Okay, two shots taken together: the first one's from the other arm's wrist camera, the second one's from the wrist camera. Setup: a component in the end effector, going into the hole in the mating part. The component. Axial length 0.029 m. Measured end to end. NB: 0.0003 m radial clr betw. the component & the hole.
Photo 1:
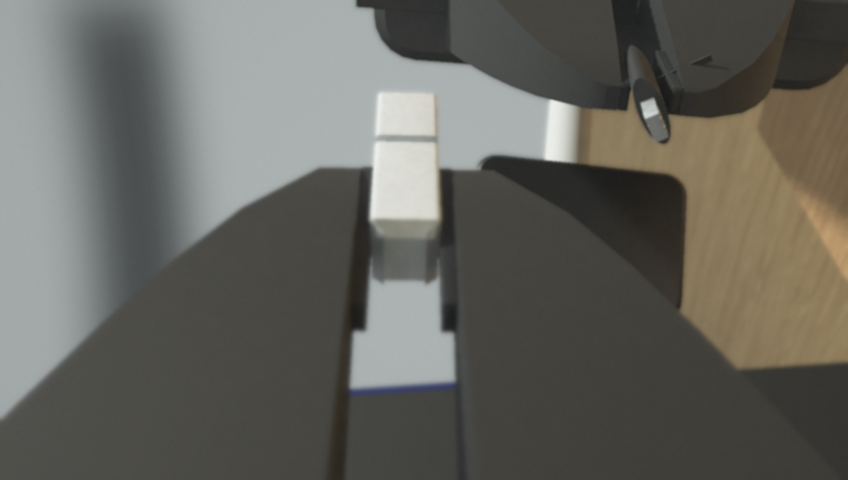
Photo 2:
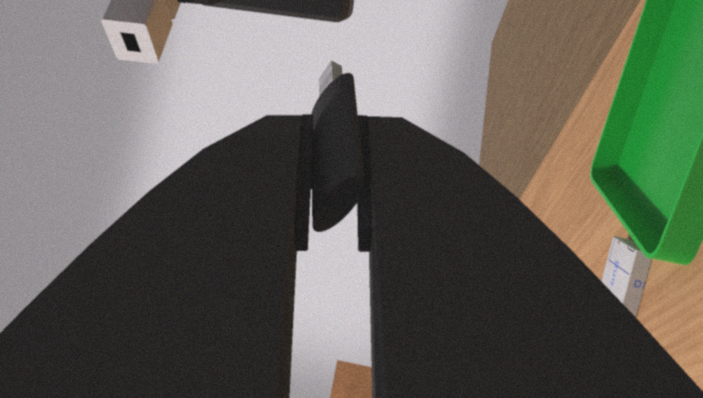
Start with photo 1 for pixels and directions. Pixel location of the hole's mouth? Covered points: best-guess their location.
[407, 123]
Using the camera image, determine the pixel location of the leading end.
[656, 127]
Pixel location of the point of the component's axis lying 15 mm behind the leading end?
[647, 97]
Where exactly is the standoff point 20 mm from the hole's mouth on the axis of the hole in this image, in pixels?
[408, 41]
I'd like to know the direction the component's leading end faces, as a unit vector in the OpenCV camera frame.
[-0.17, 0.41, -0.89]
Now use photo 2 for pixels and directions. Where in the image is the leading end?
[330, 71]
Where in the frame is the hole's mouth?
[130, 42]
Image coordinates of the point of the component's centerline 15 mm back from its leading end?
[333, 131]
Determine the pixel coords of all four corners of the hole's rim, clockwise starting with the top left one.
[119, 32], [134, 33], [141, 52], [127, 50]
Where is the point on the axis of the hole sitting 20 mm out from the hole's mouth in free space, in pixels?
[88, 147]
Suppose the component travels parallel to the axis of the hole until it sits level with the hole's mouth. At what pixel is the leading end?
[333, 57]
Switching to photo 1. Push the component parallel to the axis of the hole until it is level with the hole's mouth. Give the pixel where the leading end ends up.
[661, 141]
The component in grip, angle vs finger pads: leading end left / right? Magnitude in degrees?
left, 2.5°
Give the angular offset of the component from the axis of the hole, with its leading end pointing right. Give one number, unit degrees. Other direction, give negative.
-5.5
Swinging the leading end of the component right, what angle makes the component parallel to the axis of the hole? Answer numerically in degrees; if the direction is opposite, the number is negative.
5.5
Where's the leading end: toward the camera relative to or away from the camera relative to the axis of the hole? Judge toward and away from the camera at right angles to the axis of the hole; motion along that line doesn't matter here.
away
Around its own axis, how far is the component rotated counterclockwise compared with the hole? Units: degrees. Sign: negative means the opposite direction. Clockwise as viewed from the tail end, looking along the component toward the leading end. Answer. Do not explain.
-31.0
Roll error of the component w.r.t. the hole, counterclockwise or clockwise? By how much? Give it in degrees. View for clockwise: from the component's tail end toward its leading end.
clockwise, 31.0°
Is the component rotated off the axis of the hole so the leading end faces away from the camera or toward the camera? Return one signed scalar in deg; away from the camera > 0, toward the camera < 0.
-19.9
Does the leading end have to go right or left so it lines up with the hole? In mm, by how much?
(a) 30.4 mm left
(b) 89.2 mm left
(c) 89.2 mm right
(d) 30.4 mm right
a
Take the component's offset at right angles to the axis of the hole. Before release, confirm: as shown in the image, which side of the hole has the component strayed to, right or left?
Right
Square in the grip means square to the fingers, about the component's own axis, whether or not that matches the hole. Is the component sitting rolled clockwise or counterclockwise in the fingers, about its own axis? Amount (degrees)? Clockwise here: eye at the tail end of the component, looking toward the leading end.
clockwise, 30.8°
